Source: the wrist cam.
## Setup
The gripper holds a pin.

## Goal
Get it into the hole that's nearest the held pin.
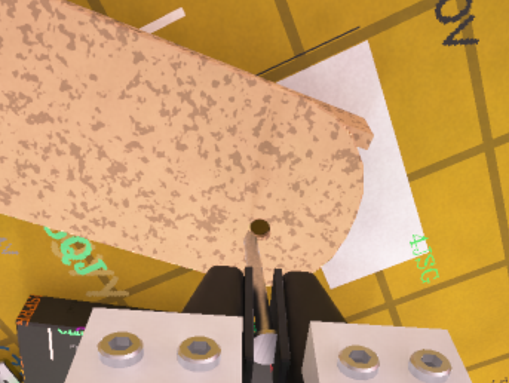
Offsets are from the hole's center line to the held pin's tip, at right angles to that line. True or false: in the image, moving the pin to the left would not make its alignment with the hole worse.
False
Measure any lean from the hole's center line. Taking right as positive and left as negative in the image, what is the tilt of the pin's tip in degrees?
-4°
